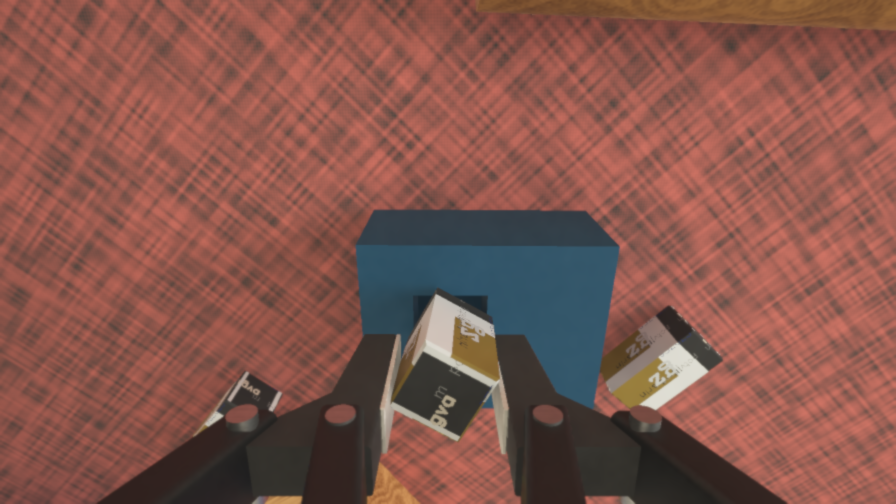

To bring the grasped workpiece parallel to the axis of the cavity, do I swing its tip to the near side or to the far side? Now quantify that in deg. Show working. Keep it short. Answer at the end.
If it were straight, the grasped workpiece would be seen about 32° from end-on
It's seen about 23° from end-on
Its tail end leans 32 - 23 = 9° to the near side, so its tip points to the far side
Answer: 9° to the near side
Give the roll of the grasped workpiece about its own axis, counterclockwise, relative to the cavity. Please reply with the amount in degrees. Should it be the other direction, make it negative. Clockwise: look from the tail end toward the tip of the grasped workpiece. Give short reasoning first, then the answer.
Across its tip, its midline runs from [424, 313] to [474, 339]
Matched to the cavity, that would run from [421, 325] to [478, 327]
So it's rolled about 28° clockwise
Answer: -28
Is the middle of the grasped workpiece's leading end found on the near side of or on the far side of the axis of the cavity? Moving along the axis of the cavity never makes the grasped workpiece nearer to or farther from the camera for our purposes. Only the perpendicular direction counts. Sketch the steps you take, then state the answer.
Tip at [449, 326], cavity at [450, 327]
Gap along the axis ≈ 1.8 mm
Pushed straight in, it lands at [449, 322]
Its miss has a component of 4.9 px to the near side
Scale that way ≈ 3.38 px/mm
Offset = 4.9 / 3.38 = 1.4 mm
Answer: near side
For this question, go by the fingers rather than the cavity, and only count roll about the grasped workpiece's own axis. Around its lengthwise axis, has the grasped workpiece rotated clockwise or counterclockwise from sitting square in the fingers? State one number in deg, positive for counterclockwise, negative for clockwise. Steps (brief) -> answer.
Across its tip, its midline runs from [424, 313] to [474, 339]
Square in the fingers, that would run from [421, 325] to [478, 327]
So it's rolled about 29° clockwise
Answer: -29
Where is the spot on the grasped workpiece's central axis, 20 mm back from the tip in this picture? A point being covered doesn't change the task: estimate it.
[445, 364]
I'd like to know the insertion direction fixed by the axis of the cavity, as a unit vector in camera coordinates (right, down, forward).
[0.00, -0.38, 0.92]
